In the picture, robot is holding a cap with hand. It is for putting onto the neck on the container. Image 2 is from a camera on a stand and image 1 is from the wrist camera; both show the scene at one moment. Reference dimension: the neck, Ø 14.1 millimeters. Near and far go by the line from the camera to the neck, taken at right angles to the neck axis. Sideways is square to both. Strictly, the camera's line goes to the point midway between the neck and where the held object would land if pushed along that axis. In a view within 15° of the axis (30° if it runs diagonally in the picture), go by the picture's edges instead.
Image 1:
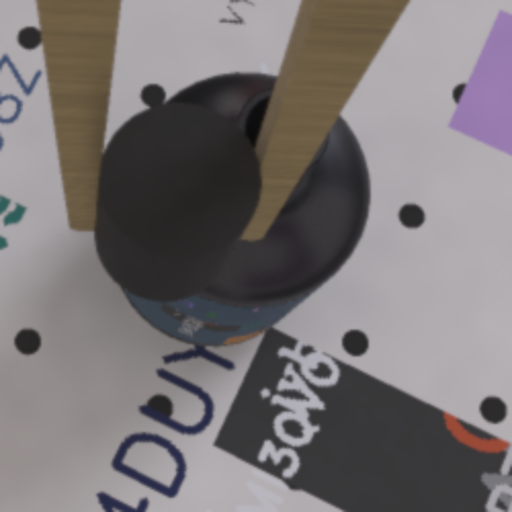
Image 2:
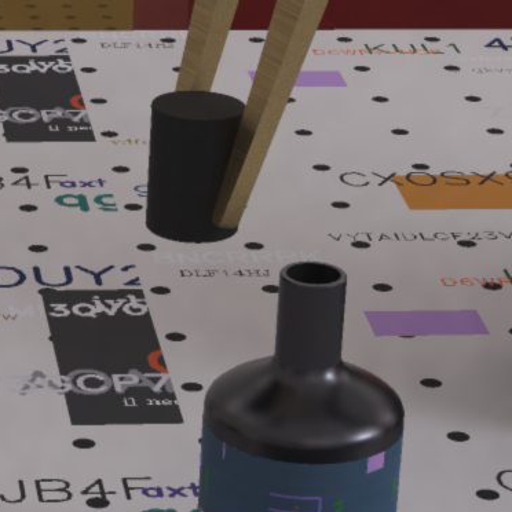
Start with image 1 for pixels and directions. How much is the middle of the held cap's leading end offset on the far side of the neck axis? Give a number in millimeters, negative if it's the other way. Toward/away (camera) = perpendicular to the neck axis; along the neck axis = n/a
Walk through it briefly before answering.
Image 1: leading end at x=162, y=235, neck at x=283, y=130
Image 2: leading end at x=191, y=227, neck at x=313, y=273
Let g be the gap along the axis, d the offset away from image 1's camera, and s the offset to the right in image 1
s ≈ -8.3 mm
In image 1 it looks -21.2 mm out along the axis: 0.37 g + 0.93 d + 0.06 s = -21.2
In image 2 it looks 8.0 mm out along the axis: 0.92 g + 0.07 d - 0.38 s = 8.0
Solving: g = 7.2 mm, d = -25.1 mm
Final answer: -25.1

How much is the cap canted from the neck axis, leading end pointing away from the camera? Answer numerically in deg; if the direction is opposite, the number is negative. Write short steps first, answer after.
Leading end at x=162, y=235
20 mm back along its center line: x=175, y=195
If it were straight, that would be at x=177, y=198
The difference has a component of 1.6 px further from the camera
At about 7.65 px/mm, that's 1.6 / 7.65 = 0.2 mm
Its upper end leans asin(0.2 / 20) = 1° that way, so its leading end points nearer to the camera
Final answer: -1
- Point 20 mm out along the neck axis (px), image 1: x=311, y=83
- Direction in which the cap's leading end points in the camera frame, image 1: [0.04, 0.26, 0.96]
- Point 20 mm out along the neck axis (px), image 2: x=319, y=184
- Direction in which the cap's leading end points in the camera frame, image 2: [-0.04, 0.92, 0.39]
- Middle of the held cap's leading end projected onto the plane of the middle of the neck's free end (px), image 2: x=190, y=258
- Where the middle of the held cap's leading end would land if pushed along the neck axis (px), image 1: x=158, y=246
